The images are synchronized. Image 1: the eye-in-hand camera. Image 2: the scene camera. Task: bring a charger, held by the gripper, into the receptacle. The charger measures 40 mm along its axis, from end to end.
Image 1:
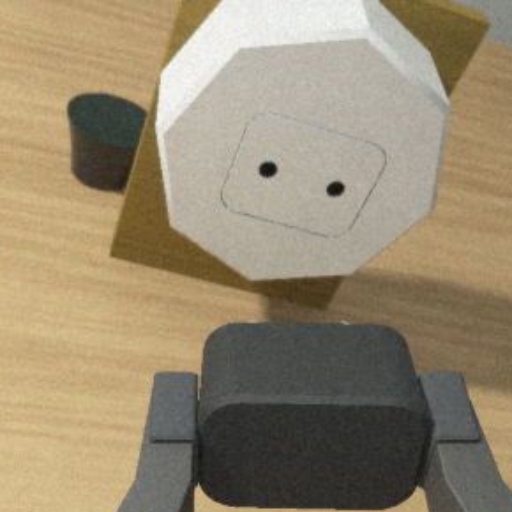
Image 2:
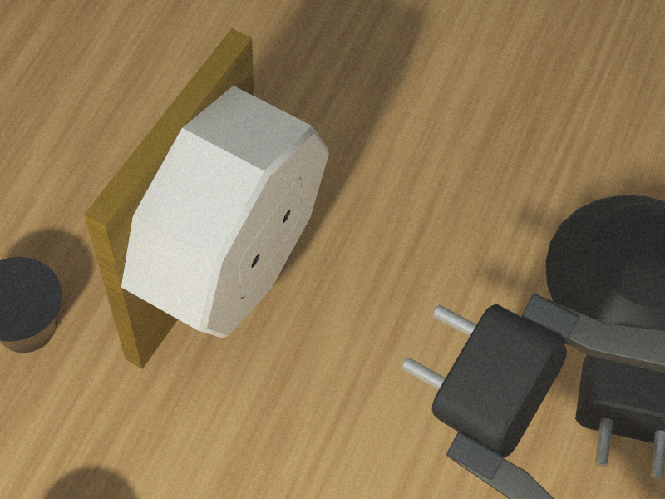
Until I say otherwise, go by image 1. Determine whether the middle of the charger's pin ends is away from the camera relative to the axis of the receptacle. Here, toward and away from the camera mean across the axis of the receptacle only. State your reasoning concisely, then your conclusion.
Image 1: tip at (298, 329), receptacle at (302, 179)
Image 2: tip at (420, 336), receptacle at (271, 238)
Let g be the gap along the axis, d the offset away from image 1's camera, and s the offset to the right in image 1
s ≈ -4.8 mm
In image 1 it looks 30.0 mm out along the axis: 0.56 g + 0.83 d + 0.02 s = 30.0
In image 2 it looks 55.0 mm out along the axis: 0.97 g + 0.25 d - 0.01 s = 55.0
Solving: g = 57.3 mm, d = -2.4 mm
=> no
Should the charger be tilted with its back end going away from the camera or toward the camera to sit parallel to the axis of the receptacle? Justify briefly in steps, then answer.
If it were straight, the charger would be seen about 44° from end-on
It's seen about 33° from end-on
Its back end leans 44 - 33 = 11° toward the camera, so its tip points away from the camera
=> away
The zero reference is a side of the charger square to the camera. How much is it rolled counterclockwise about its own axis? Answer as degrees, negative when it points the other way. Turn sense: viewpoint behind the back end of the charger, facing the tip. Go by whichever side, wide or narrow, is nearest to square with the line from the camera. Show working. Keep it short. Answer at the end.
Across its tip, its midline runs from (242, 328) to (353, 329)
Square to the camera, that would run from (243, 334) to (353, 323)
So it's rolled about 8° clockwise
=> -8
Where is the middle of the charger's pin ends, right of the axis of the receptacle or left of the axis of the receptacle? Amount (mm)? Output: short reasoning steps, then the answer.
Tip at (298, 329), receptacle at (302, 179)
Gap along the axis ≈ 57.4 mm
Pushed straight in, it lands at (282, 174)
Its miss has a component of 18.6 px left
Scale that way ≈ 3.89 px/mm
Offset = 18.6 / 3.89 = 4.8 mm
=> left, 4.8 mm
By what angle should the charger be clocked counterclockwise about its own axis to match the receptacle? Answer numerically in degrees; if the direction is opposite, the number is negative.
-18
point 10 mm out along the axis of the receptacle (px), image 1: (305, 202)
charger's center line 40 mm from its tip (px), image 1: (310, 457)
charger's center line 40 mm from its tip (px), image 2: (533, 399)
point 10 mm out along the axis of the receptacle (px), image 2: (297, 252)
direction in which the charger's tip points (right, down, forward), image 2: [-0.81, -0.44, 0.39]
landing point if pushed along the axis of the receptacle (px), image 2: (262, 251)
